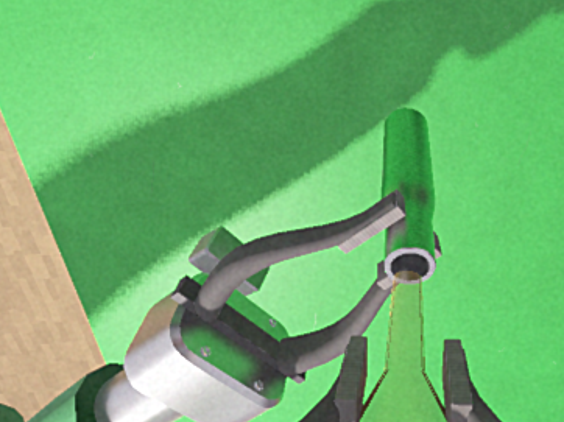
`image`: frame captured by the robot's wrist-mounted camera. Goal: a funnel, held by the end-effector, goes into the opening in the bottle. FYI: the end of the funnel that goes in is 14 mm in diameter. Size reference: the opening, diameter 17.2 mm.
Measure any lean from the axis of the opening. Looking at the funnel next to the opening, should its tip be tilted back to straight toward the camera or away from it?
Its tip should be tilted back away from the camera.

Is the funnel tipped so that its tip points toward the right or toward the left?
Its tip points toward the right.

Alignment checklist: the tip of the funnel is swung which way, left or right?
right

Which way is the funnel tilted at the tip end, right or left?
Right

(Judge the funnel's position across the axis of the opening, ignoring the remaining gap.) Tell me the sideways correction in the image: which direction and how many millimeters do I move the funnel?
Right, 1.1 mm

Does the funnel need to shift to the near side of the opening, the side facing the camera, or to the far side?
far

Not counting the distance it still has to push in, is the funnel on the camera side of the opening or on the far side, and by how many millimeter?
On the camera side, 9.4 mm.

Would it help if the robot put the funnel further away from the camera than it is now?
Yes
